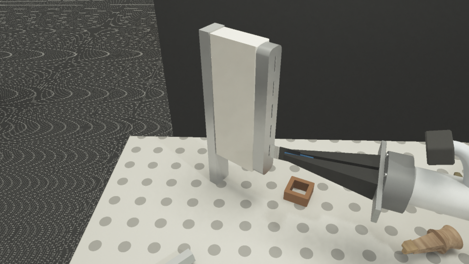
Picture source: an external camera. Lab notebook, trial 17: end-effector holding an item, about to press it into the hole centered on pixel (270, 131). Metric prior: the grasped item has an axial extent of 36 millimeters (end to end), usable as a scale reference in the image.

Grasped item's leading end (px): [271, 151]
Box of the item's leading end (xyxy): [270, 144, 272, 157]
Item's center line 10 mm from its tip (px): [279, 152]
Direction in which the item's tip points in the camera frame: [-0.92, -0.22, 0.31]
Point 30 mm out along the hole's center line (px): [290, 140]
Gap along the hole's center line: 0.018 m
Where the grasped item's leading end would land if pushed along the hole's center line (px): [259, 145]
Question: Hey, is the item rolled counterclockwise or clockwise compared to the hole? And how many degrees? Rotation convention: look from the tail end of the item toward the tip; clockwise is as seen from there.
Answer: Hard to tell from this view: probably between 22.0° clockwise and 8.0° counterclockwise. A closer look or another angle would help.
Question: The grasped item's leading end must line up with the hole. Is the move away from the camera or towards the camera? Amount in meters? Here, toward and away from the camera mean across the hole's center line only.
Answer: Hard to tell from this view: somewhere between 0.011 m away and 0.024 m away. A closer look or another angle would help.
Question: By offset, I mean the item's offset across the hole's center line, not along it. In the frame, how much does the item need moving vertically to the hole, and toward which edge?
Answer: 22 mm, toward the top edge
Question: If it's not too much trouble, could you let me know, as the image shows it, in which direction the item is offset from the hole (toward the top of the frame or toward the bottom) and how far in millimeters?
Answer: Toward the bottom of the frame, 22 mm
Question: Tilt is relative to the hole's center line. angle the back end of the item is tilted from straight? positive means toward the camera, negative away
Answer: -12.1°
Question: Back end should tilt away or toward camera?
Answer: toward
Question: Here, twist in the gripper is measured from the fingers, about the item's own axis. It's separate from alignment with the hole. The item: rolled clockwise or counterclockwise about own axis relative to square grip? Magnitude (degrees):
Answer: Can't tell exactly from this view: probably between 7.0° clockwise and 23.0° counterclockwise. A closer look or another angle would help.
